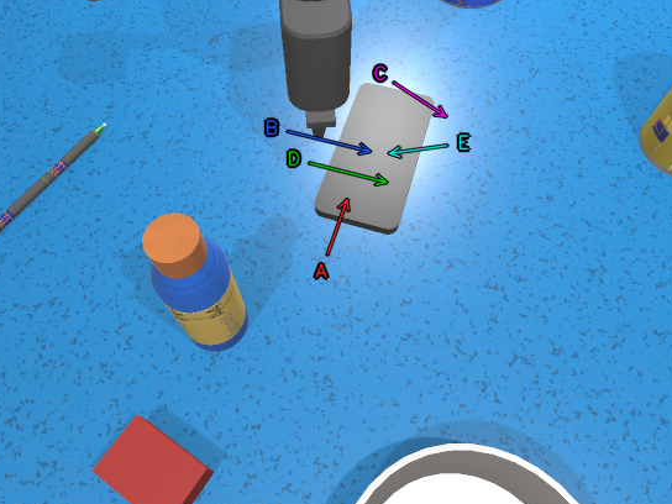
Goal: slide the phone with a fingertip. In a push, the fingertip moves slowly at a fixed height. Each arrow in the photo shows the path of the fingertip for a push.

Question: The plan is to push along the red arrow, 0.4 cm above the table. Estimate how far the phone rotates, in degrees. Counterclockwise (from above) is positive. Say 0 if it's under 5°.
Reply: 0
